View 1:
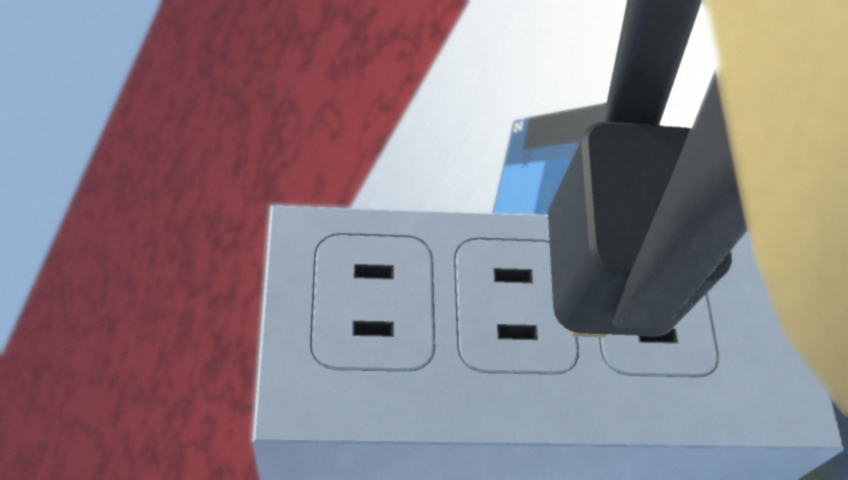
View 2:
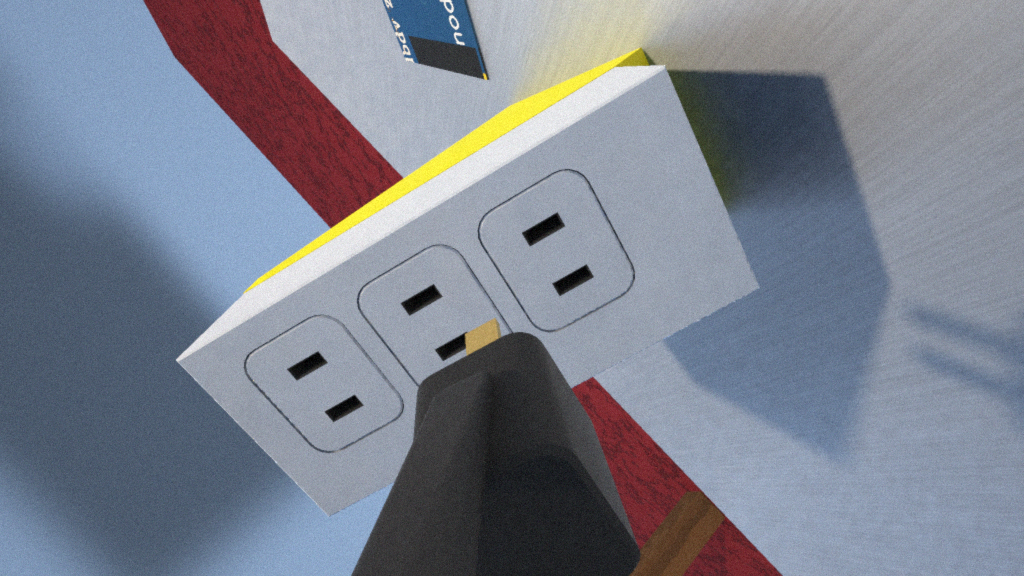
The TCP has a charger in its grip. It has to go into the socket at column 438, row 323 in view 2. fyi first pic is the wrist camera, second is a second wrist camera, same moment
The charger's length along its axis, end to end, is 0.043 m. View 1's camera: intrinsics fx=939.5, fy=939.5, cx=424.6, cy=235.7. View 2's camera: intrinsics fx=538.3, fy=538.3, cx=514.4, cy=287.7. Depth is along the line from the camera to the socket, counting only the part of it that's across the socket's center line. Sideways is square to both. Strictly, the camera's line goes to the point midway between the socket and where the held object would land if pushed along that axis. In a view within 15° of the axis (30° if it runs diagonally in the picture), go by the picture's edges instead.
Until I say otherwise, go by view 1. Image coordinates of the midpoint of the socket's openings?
(515, 303)
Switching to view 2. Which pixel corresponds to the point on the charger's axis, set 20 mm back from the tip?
(510, 422)
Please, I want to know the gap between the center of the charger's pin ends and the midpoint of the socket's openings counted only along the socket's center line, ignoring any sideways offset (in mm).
13.6
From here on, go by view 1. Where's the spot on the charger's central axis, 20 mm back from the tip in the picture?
(614, 258)
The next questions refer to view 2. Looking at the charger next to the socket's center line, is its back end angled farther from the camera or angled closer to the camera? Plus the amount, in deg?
4 degrees farther
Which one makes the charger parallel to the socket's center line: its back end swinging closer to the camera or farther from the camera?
Closer
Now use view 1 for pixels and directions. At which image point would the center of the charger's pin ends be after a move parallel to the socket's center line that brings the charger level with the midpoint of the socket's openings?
(568, 331)
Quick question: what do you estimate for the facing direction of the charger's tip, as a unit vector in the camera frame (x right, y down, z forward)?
[-0.10, 0.43, 0.90]
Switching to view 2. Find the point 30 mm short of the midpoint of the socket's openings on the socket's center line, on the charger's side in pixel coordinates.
(427, 405)
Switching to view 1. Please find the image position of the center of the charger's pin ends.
(585, 301)
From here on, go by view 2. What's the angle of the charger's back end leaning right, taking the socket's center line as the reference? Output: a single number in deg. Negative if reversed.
2
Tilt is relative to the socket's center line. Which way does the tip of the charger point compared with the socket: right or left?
Left
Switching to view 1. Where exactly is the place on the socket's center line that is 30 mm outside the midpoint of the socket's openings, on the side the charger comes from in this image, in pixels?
(545, 228)
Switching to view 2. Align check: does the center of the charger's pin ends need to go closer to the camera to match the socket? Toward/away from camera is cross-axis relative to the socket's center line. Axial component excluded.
No
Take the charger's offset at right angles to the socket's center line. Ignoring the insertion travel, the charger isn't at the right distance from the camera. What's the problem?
It's too close to the camera.
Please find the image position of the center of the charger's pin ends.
(499, 352)
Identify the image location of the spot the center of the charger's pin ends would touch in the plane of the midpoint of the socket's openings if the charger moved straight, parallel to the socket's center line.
(496, 321)
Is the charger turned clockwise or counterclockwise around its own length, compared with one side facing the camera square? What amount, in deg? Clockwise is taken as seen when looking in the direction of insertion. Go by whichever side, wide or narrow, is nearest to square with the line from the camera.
22 degrees counterclockwise
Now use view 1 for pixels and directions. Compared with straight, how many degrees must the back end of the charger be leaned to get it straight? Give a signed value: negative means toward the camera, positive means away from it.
+4°
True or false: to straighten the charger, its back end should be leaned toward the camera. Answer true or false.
false
